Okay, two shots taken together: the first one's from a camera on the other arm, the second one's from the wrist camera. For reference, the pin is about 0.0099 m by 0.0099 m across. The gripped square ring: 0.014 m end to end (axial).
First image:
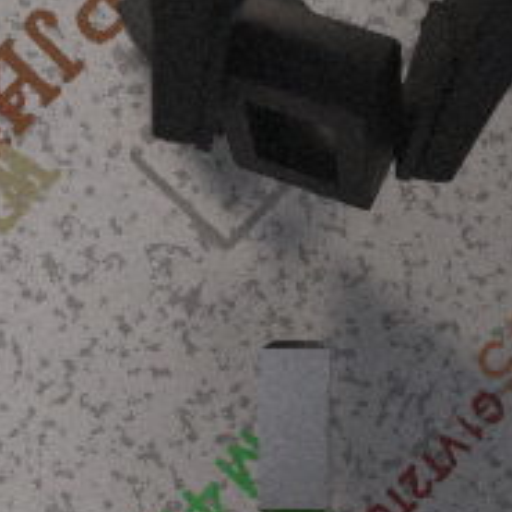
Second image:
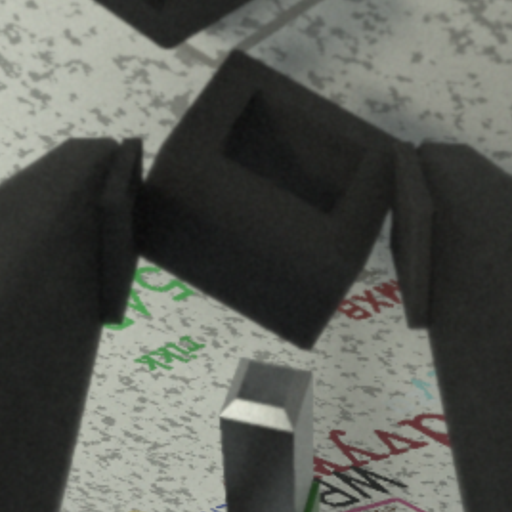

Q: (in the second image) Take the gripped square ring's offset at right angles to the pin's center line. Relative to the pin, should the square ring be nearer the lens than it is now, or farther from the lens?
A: Farther
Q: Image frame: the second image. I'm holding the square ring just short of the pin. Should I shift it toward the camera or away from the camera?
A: I should shift it away from the camera.
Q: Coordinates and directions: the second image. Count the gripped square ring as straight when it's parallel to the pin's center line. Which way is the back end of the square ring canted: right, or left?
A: It's canted right.
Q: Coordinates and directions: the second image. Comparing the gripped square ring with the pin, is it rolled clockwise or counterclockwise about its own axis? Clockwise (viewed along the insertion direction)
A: clockwise
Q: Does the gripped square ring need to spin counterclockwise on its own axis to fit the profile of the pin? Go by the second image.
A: yes
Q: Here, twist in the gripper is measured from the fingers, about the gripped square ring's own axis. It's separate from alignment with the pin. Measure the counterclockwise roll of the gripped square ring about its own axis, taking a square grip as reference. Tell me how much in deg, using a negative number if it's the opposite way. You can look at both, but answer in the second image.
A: -19
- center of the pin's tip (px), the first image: (296, 345)
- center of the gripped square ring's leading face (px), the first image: (293, 144)
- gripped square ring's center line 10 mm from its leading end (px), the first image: (319, 91)
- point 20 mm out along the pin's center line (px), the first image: (298, 217)
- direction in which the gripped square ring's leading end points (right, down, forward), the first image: [-0.39, 0.89, -0.25]
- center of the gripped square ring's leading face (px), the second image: (246, 235)
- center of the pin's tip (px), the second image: (266, 384)
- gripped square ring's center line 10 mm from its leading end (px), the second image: (280, 174)
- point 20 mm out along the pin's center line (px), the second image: (261, 278)
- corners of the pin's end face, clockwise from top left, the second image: (249, 361), (296, 370), (283, 409), (235, 399)
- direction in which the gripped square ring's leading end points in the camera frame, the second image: [-0.38, 0.74, 0.55]
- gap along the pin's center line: 30.2 mm
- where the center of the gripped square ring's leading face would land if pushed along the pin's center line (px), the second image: (255, 401)
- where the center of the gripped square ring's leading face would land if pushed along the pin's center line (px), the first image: (291, 340)
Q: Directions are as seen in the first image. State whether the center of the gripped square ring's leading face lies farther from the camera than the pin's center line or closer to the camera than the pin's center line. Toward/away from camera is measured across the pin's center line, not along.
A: closer
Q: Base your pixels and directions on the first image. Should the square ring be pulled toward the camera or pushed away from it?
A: pushed
